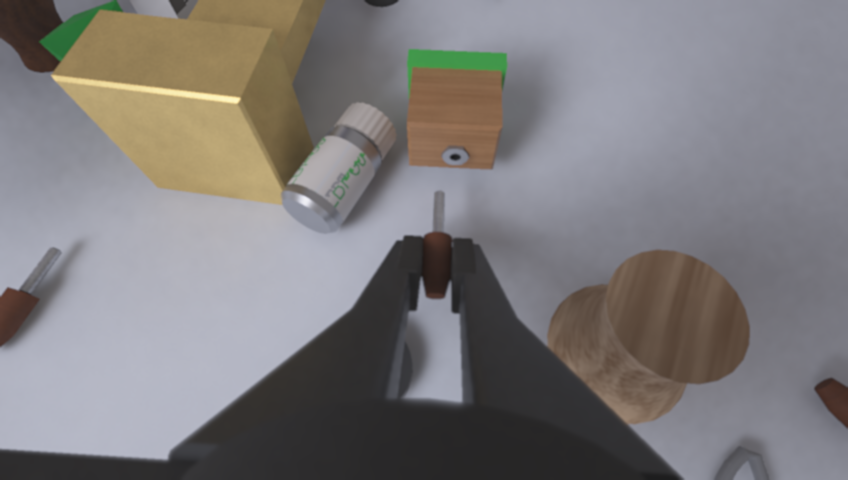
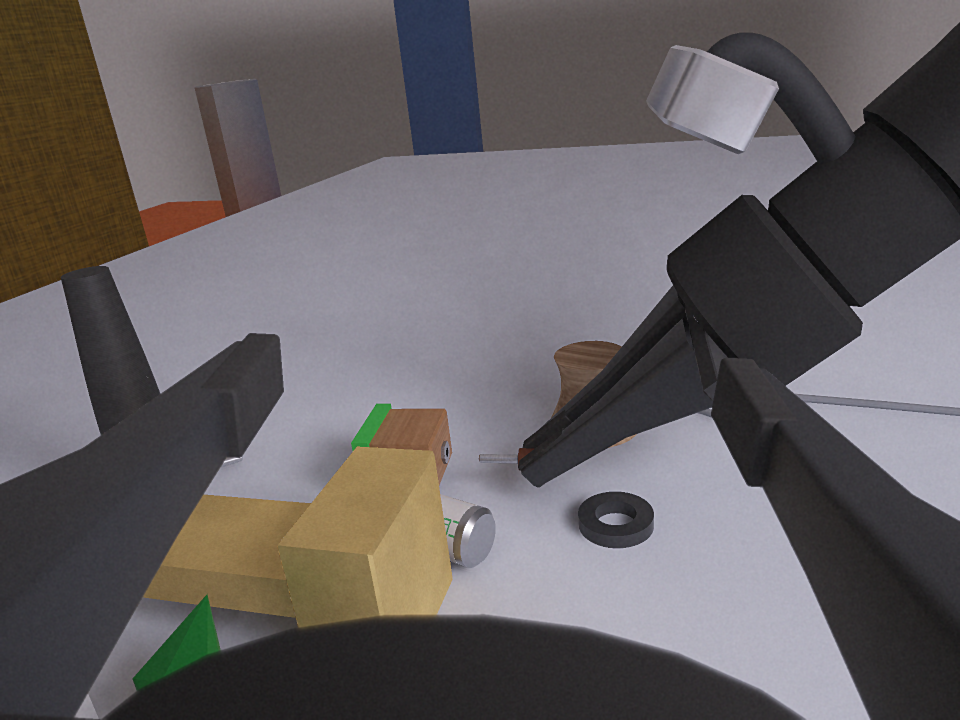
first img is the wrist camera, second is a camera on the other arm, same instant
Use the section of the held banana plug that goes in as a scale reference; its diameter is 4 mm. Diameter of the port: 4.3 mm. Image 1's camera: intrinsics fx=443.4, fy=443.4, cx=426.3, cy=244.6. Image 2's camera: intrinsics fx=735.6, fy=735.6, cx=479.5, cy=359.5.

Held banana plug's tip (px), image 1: [439, 192]
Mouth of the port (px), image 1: [455, 157]
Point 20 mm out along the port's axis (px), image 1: [453, 202]
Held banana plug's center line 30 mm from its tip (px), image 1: [436, 270]
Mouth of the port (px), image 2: [447, 452]
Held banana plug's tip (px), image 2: [479, 458]
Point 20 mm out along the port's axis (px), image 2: [490, 452]
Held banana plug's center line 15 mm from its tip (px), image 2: [512, 459]
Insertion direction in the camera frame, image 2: [-0.98, 0.02, 0.20]
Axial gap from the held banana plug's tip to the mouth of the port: 15.9 mm
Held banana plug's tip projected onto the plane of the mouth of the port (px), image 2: [444, 458]
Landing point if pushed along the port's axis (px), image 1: [441, 156]
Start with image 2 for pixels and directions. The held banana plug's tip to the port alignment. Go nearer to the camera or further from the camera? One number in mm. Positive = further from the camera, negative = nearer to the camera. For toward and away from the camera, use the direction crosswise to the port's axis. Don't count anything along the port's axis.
4.4
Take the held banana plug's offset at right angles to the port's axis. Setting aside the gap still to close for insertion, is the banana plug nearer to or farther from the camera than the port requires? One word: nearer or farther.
nearer
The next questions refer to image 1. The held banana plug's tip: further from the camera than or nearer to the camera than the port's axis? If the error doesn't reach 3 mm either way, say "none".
none
